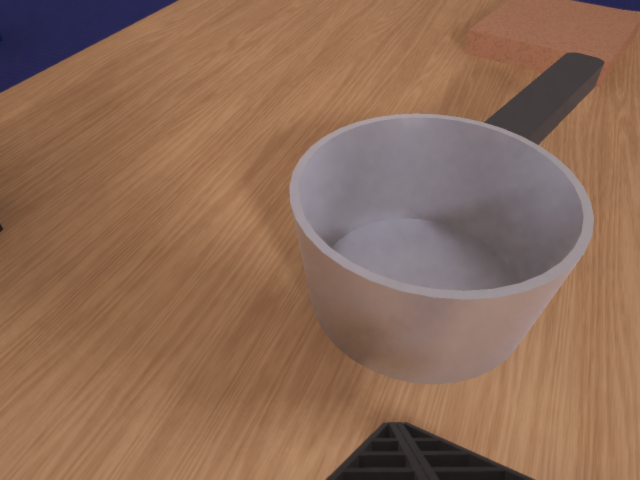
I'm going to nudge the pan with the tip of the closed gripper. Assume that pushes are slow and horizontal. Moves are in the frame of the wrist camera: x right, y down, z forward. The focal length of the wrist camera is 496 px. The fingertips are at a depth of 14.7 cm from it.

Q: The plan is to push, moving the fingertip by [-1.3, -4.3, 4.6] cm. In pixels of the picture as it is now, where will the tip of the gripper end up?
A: [343, 287]

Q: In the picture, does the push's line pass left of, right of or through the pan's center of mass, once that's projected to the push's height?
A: Left of it

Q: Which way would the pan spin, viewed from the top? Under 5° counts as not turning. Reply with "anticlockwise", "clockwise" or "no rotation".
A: clockwise

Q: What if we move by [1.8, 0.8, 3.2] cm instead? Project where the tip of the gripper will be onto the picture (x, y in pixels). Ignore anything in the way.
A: [431, 435]

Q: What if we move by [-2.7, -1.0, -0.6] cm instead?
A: [303, 420]

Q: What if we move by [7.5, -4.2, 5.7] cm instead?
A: [556, 288]

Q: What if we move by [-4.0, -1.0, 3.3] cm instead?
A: [272, 383]

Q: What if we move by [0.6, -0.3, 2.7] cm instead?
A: [400, 407]

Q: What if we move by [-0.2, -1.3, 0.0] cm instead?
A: [389, 404]

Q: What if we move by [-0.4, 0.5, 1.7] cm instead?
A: [376, 442]

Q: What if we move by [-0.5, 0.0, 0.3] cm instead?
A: [377, 444]
